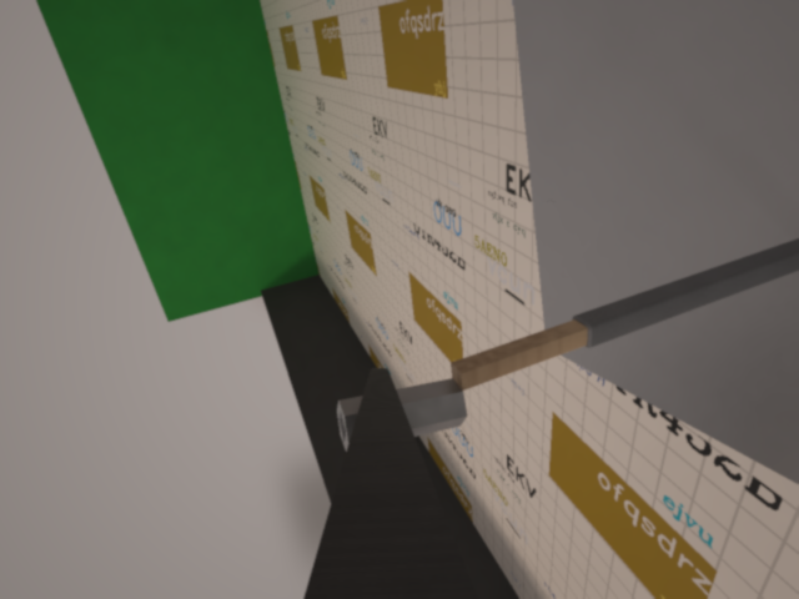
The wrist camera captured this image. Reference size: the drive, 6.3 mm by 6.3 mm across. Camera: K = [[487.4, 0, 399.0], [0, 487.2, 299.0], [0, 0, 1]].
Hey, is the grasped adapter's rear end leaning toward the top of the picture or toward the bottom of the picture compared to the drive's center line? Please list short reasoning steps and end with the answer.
Leading end at x=457, y=401
30 mm back along its center line: x=355, y=423
If it were straight, that would be at x=358, y=438
The difference has a component of 15.5 px toward the top of the picture
At about 3.81 px/mm, that's 15.5 / 3.81 = 4.1 mm
Its rear end leans asin(4.1 / 30) = 8° that way, so its leading end points toward the bottom of the picture
Answer: up
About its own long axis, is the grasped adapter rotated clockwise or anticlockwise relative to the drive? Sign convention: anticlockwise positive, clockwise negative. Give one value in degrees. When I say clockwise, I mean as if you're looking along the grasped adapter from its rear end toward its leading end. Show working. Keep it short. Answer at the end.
Across its leading end, its midline runs from x=450, y=383 to x=464, y=421
Matched to the drive, that would run from x=448, y=390 to x=466, y=414
So it's rolled about 30° clockwise
Answer: -30
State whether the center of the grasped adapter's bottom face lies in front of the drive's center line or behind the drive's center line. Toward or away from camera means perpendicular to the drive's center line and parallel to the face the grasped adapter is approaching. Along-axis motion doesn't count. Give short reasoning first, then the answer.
Leading end at x=457, y=401, drive at x=456, y=376
Gap along the axis ≈ 1.1 mm
Pushed straight on, it lands at x=460, y=400
Its miss has a component of 4.5 px away from the viewer
Scale that way ≈ 1.15 px/mm
Offset = 4.5 / 1.15 = 3.9 mm
Answer: behind
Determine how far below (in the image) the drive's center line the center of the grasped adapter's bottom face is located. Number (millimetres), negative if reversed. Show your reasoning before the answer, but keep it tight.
Leading end at x=457, y=401, drive at x=456, y=376
Gap along the axis ≈ 1.1 mm
Pushed straight on, it lands at x=460, y=400
Its miss has a component of 24.0 px toward the bottom of the picture
Scale that way ≈ 3.59 px/mm
Offset = 24.0 / 3.59 = 6.7 mm
Answer: 6.7
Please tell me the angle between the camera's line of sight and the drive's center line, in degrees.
71°
